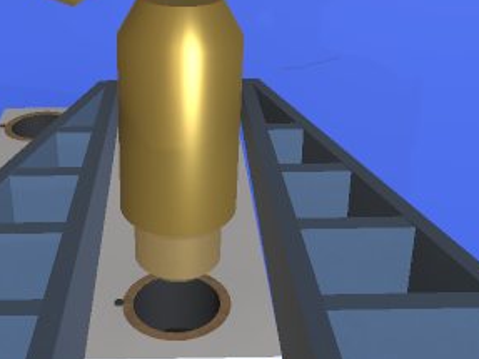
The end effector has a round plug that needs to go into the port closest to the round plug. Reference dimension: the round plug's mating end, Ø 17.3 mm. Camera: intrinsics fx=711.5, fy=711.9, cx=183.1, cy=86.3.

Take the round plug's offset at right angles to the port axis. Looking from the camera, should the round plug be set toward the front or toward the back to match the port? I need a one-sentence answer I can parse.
It should be set toward the front.
